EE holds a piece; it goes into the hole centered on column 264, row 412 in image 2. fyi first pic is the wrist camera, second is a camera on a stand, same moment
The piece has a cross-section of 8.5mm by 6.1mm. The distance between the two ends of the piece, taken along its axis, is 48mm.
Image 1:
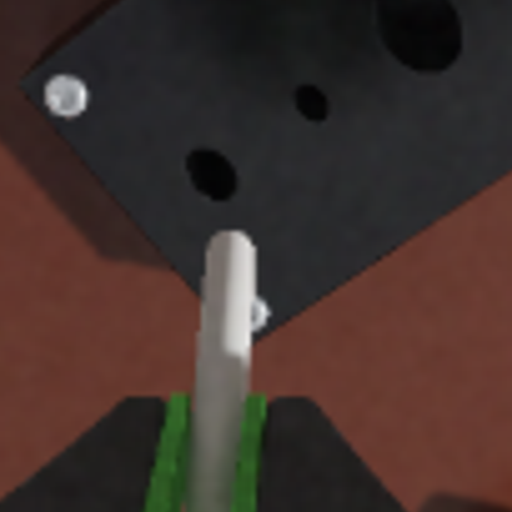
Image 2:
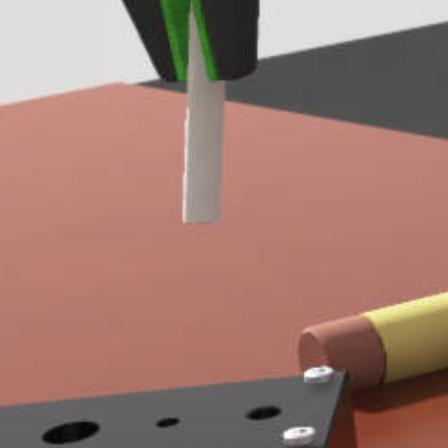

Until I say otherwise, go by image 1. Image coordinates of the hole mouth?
[211, 176]
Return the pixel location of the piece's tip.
[230, 256]
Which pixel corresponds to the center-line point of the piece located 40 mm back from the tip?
[213, 488]
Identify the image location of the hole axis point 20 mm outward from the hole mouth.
[195, 224]
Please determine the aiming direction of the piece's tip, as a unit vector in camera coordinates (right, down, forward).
[0.00, -0.71, 0.71]
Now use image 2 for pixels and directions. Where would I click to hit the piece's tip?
[201, 222]
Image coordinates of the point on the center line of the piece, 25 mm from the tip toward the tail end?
[205, 96]
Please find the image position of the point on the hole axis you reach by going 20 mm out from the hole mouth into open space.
[251, 316]
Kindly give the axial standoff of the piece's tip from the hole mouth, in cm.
3.98 cm
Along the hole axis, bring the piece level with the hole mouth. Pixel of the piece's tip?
[227, 414]
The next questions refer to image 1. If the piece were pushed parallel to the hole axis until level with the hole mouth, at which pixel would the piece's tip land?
[255, 154]
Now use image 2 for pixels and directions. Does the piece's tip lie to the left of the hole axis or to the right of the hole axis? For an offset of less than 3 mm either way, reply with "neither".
Left
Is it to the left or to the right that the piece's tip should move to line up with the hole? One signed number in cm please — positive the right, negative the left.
0.74
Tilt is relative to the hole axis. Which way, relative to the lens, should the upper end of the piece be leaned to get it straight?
Toward the lens
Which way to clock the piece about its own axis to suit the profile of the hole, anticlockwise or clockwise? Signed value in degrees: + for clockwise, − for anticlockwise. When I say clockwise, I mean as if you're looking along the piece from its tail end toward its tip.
-37
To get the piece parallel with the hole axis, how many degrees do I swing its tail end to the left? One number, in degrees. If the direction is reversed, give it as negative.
9
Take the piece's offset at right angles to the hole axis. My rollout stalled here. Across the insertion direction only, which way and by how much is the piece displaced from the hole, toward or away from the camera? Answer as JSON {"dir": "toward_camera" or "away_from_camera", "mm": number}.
{"dir": "away_from_camera", "mm": 2.4}
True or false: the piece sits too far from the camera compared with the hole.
True
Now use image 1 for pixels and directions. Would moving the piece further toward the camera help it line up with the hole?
No
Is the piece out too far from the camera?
No
